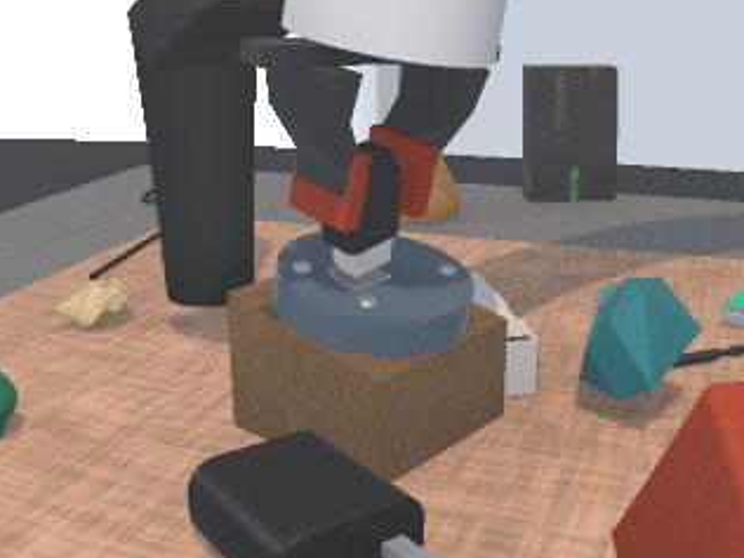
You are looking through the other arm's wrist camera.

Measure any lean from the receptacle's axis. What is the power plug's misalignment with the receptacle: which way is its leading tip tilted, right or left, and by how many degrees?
Right, 5.5 degrees

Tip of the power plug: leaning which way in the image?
Right

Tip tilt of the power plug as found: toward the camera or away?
As found, the tip is tilted 7.5° away from the camera.

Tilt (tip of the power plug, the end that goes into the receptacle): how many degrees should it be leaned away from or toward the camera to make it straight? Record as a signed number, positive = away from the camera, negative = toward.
-7.5°

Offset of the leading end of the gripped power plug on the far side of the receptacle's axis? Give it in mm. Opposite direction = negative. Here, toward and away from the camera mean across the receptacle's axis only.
3.3

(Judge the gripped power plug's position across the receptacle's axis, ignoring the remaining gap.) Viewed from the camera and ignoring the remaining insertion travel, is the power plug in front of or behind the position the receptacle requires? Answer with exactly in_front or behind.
behind

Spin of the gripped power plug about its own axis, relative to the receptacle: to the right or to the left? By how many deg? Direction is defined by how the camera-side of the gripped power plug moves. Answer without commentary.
Left, 1.2°

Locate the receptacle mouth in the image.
[357, 274]

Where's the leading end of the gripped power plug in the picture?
[359, 261]

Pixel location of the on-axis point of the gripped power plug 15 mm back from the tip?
[361, 220]

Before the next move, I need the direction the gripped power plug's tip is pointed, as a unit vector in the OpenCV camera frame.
[0.02, 0.87, 0.49]

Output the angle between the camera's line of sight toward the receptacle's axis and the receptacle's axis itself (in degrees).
64.6°

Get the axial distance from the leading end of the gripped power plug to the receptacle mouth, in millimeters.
2.9 mm

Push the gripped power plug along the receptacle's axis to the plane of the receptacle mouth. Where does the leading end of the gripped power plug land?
[358, 269]

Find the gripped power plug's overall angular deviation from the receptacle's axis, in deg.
9.3°
